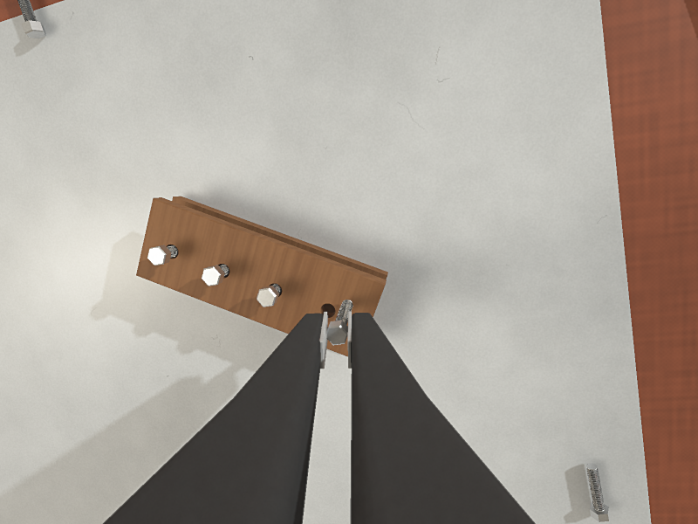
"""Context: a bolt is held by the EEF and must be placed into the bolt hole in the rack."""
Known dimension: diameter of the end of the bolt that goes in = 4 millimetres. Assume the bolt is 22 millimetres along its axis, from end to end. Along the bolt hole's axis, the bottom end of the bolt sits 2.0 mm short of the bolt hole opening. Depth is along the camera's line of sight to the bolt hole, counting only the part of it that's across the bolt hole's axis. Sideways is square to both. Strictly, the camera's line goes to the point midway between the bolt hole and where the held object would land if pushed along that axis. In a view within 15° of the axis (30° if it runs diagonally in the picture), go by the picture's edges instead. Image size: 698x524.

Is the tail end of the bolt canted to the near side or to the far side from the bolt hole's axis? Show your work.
If it were straight, the bolt would be seen about 19° from end-on
It's seen about 26° from end-on
Its tail end leans 26 - 19 = 7° to the far side, so its tip points to the near side
Answer: Far side
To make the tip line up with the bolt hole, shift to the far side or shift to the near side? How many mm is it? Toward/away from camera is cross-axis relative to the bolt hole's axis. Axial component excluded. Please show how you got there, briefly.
Tip at [347, 304], bolt hole at [327, 310]
Gap along the axis ≈ 2.0 mm
Pushed straight in, it lands at [348, 302]
Its miss has a component of 16.8 px to the near side
Scale that way ≈ 2.68 px/mm
Offset = 16.8 / 2.68 = 6.3 mm
Answer: 6.3 mm to the far side
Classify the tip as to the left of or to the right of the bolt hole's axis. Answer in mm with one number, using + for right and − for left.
4.9
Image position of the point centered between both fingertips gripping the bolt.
[338, 323]
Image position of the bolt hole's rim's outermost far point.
[324, 316]
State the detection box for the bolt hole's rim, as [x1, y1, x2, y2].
[320, 303, 335, 317]
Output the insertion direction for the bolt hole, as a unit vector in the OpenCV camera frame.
[0.14, -0.19, 0.97]
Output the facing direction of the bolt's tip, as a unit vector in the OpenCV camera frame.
[0.14, -0.31, 0.94]
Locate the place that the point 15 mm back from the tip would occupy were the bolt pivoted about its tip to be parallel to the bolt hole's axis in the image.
[340, 318]
